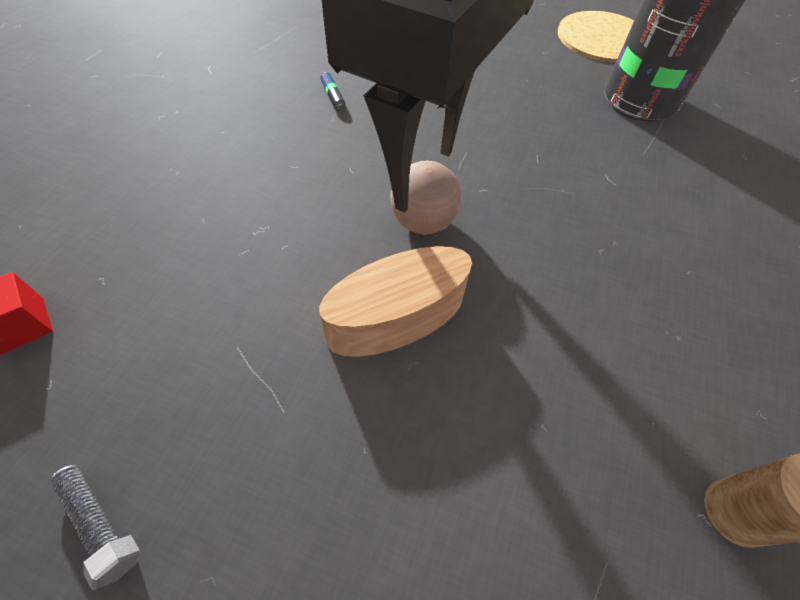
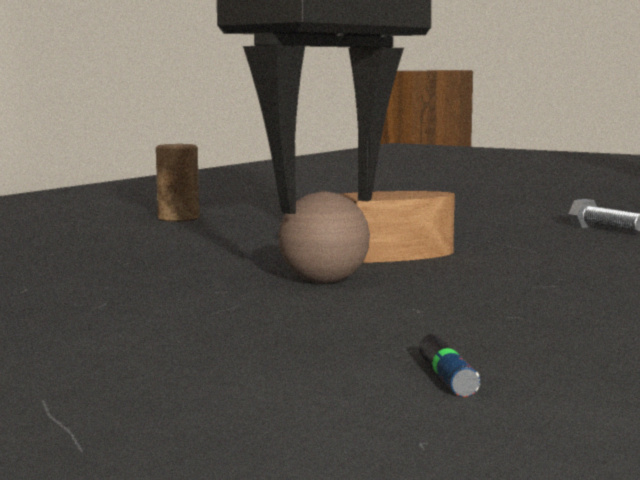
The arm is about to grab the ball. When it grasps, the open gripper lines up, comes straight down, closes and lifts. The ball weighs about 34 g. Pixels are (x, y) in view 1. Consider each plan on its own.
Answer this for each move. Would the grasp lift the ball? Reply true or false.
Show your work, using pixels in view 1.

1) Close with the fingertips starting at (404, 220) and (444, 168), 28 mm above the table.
Way in: clear.
The fingers overlap it by 20 mm from their tips.
Width at the pads: 46 mm
Once gripped, the pads press on it about 10° from head-on.
Weight: about 34 g
Center of mass: (425, 198), 1 mm horizontally from the middle of where it's gripped
The pads can hold that.
Answer: true

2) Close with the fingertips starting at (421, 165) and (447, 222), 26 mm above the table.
Way in: clear.
The fingers overlap it by 22 mm from their tips.
Width at the pads: 46 mm
Once gripped, the pads press on it about 15° from head-on.
Weight: about 34 g
Center of mass: (425, 198), 6 mm horizontally from the middle of where it's gripped
The pads can hold that.
Answer: true
